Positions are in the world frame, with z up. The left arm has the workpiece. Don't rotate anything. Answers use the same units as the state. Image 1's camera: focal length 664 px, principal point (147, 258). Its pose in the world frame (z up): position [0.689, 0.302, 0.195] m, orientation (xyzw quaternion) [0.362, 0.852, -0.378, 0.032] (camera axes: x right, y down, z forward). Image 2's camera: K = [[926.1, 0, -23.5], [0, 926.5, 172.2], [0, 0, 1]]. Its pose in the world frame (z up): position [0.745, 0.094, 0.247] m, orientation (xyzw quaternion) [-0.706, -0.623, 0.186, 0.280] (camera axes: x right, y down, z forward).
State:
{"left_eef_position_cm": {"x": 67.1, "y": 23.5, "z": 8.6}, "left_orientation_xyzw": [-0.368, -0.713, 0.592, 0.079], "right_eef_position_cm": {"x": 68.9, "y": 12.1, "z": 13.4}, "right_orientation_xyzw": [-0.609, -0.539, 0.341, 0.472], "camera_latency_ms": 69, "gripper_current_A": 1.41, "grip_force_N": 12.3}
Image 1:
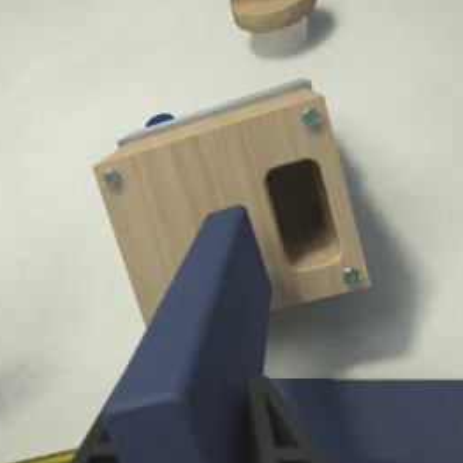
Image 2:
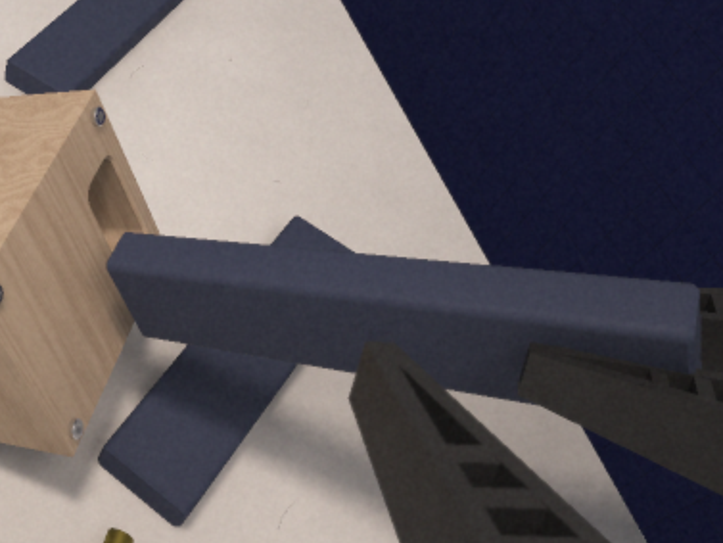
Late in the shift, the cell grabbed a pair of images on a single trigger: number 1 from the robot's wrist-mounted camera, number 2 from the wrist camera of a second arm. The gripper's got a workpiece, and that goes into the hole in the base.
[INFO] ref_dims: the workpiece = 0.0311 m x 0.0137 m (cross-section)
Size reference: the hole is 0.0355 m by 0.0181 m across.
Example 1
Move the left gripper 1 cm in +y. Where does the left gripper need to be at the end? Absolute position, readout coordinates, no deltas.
{"x": 67.1, "y": 24.5, "z": 8.6}

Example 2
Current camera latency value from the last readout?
69 ms
